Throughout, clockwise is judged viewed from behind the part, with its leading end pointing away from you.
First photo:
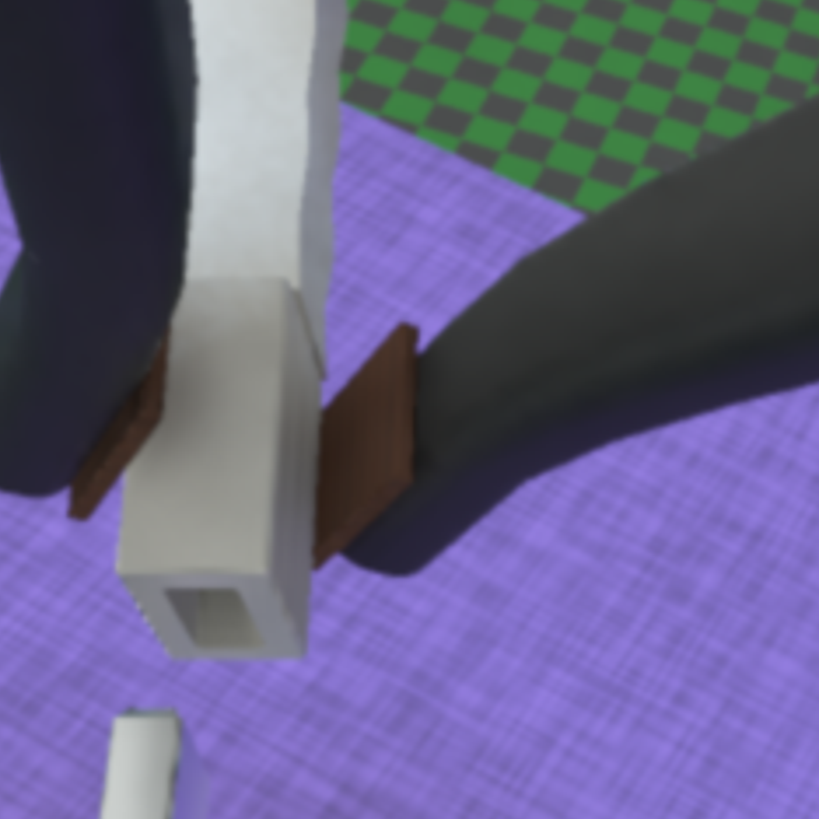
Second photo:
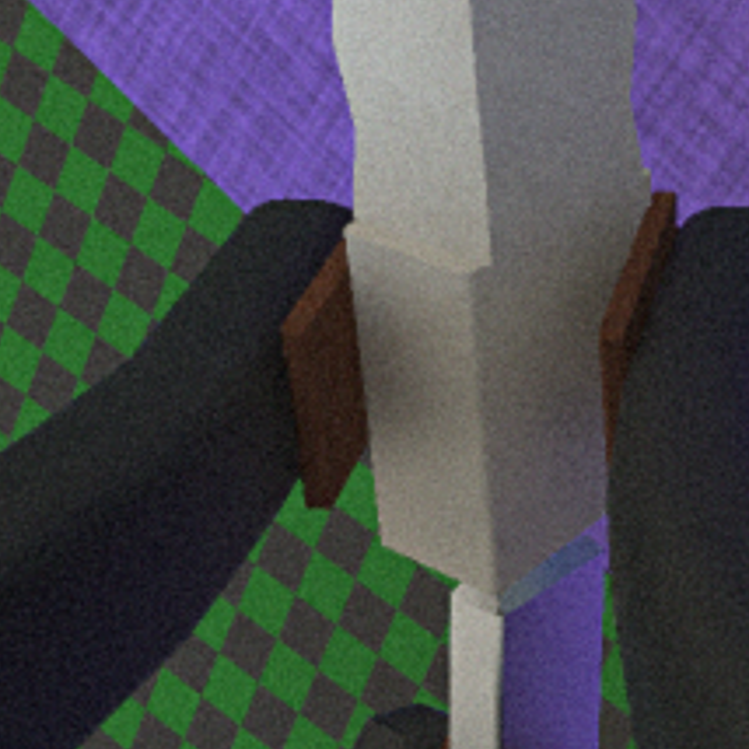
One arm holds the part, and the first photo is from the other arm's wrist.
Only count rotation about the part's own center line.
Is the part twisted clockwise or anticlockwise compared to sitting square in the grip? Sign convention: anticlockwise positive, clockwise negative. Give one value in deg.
-31
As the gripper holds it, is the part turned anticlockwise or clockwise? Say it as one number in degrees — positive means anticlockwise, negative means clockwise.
-31
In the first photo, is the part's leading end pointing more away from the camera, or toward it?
Toward
